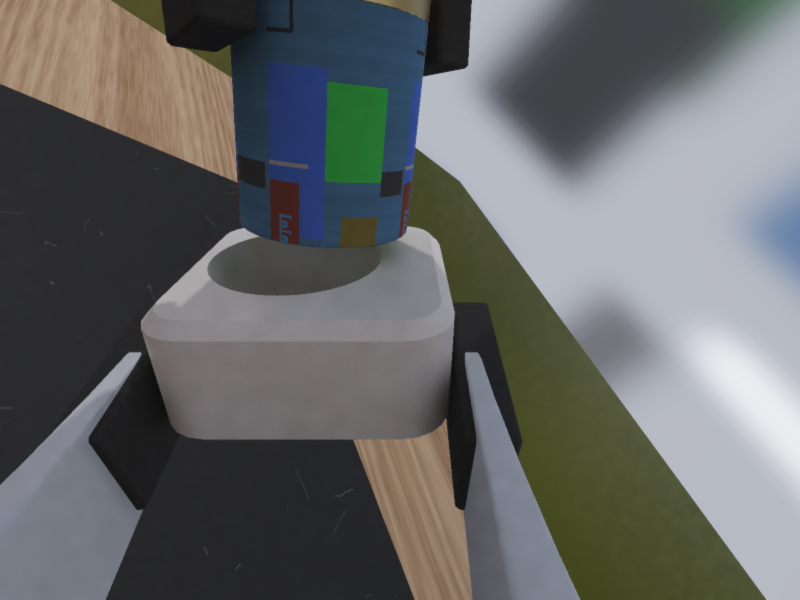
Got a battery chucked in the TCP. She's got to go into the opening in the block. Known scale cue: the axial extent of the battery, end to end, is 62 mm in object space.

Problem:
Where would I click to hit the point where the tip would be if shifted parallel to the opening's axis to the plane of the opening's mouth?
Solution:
(327, 247)
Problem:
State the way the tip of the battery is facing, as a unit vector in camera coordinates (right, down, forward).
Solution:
[-0.10, 0.91, 0.41]
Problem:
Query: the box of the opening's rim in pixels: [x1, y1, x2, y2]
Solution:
[207, 230, 381, 295]
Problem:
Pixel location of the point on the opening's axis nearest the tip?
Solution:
(294, 232)
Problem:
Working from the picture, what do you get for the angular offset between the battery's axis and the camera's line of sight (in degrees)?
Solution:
75
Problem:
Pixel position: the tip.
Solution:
(325, 223)
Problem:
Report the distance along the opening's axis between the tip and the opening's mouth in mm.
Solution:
5.2 mm
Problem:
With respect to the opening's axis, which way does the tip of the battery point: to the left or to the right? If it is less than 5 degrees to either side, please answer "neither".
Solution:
left
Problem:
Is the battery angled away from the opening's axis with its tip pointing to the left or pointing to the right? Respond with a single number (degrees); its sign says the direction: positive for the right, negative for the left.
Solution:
-6
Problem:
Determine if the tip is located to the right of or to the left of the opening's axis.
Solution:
right
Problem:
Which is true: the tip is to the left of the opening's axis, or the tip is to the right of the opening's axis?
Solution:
right
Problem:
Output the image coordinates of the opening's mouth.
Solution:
(297, 257)
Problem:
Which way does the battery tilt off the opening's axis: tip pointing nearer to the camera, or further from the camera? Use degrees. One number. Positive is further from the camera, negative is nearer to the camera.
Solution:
-2
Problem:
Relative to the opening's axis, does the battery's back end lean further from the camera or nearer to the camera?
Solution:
further
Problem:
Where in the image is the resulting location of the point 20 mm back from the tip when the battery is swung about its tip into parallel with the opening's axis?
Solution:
(317, 117)
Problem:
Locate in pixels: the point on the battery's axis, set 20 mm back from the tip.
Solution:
(328, 117)
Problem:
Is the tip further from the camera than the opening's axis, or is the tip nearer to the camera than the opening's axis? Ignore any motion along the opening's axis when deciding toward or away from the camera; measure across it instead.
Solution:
further
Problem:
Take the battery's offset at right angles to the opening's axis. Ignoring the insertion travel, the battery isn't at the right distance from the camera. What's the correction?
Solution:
Bring it closer to the camera.
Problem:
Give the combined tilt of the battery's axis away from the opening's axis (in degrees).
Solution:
6
